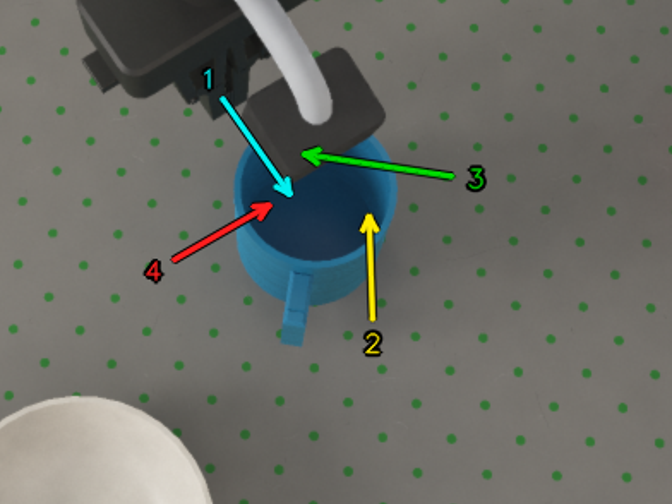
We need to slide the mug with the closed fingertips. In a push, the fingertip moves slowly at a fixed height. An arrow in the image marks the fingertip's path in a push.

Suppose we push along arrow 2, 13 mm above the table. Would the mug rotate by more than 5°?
Yes.
